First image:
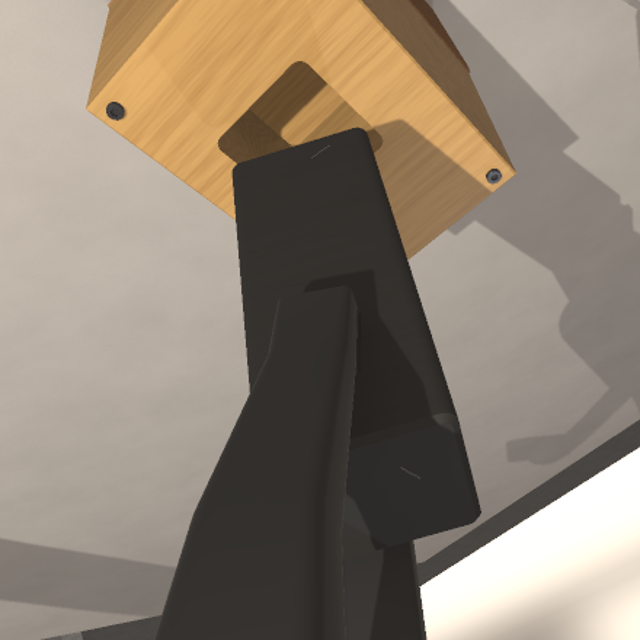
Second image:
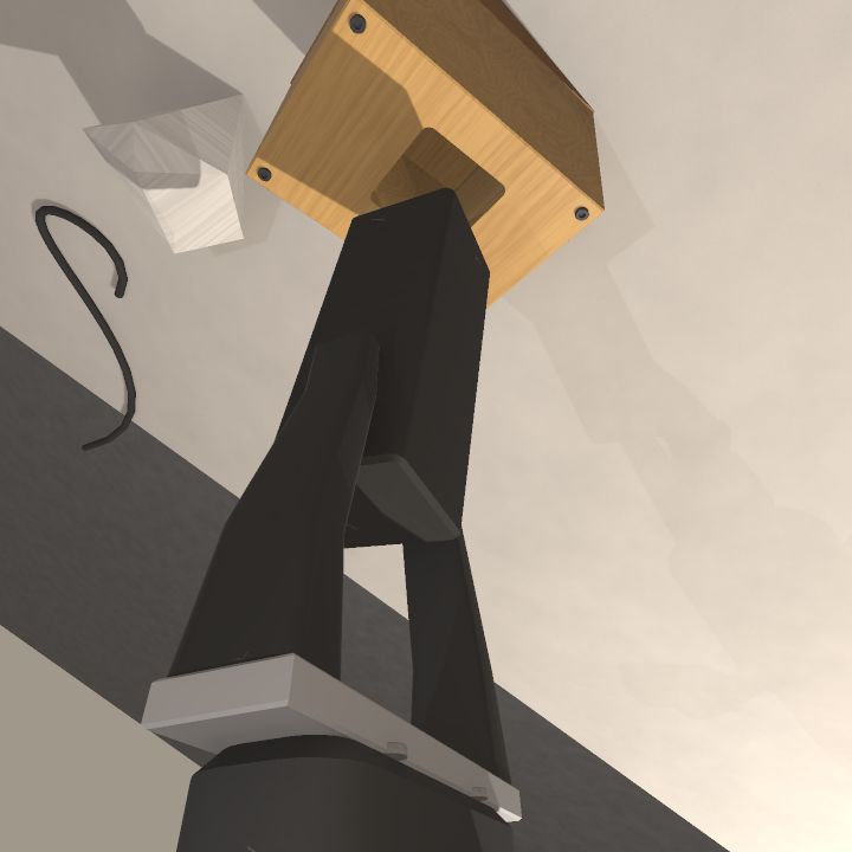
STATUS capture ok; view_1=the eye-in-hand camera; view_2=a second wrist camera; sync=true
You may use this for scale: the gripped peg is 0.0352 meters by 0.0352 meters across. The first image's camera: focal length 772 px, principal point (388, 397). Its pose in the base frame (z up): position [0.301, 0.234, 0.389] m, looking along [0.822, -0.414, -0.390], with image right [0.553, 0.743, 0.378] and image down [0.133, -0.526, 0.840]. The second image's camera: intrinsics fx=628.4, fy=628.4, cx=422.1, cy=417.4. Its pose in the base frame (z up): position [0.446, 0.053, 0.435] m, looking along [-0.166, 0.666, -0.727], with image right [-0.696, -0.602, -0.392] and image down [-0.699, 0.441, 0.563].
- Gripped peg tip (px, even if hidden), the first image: (316, 201)
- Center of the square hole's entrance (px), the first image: (301, 143)
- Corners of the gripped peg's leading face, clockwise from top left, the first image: (234, 166), (360, 127), (389, 232), (277, 265)
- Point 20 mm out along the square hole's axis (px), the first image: (306, 180)
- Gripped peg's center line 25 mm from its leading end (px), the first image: (328, 259)
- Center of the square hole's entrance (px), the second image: (436, 194)
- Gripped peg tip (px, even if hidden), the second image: (422, 246)
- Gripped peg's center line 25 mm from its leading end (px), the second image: (410, 299)
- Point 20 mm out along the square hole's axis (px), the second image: (431, 228)
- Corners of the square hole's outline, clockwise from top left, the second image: (427, 123), (509, 189), (444, 253), (366, 198)
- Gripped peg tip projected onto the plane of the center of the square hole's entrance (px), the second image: (431, 194)
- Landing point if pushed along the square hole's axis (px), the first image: (307, 143)

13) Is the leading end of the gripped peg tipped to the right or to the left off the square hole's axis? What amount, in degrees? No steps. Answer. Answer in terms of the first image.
2° left

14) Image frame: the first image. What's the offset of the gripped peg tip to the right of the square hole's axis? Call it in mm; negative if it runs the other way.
+2

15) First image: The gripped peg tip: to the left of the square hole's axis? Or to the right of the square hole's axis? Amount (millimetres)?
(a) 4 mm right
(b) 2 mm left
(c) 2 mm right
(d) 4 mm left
c

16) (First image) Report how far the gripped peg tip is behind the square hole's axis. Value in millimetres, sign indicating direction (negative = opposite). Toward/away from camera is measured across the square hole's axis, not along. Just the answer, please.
0

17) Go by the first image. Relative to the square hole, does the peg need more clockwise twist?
No.

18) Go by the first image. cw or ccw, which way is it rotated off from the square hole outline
cw

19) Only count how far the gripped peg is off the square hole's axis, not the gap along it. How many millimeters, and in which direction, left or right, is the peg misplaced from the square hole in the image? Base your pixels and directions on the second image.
2 mm, left

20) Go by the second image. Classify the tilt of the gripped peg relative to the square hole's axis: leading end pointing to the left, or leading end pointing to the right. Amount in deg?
2° right

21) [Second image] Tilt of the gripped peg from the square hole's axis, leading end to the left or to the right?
Right
